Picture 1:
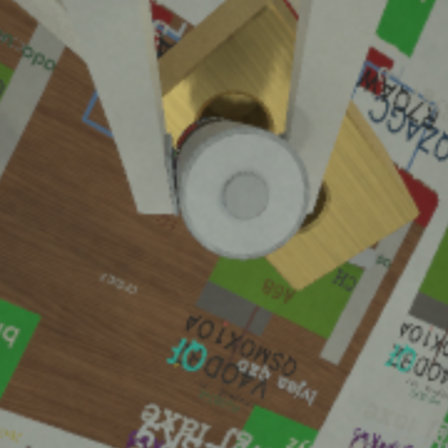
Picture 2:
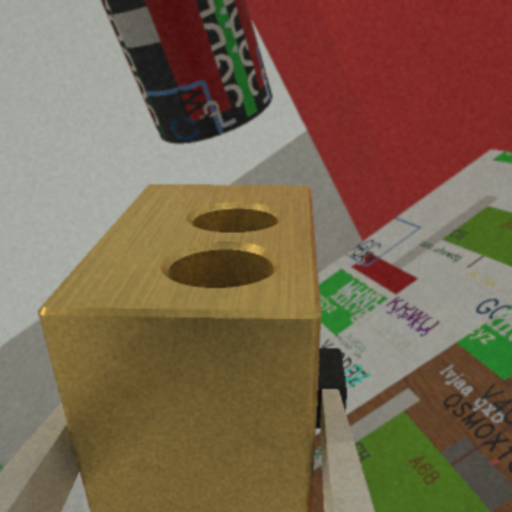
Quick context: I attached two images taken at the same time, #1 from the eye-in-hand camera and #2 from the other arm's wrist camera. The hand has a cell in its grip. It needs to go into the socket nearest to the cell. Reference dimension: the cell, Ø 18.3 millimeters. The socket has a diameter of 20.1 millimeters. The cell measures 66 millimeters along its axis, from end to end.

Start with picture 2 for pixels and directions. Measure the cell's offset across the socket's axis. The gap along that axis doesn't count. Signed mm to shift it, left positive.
0.6 mm

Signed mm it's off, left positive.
-0.6 mm

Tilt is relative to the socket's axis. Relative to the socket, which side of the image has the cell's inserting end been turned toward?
Right

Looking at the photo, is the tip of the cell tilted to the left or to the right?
To the right.

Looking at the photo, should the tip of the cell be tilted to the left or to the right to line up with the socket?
To the left.

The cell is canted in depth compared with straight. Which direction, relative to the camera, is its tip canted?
Away from the camera

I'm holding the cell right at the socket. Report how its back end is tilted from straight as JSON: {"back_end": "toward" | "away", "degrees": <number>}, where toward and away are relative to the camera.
{"back_end": "toward", "degrees": 9}

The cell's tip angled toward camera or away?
away

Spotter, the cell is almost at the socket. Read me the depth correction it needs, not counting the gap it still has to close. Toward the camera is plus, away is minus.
-6.7 mm

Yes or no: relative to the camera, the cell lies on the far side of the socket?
No

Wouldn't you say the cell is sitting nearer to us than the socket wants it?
Yes
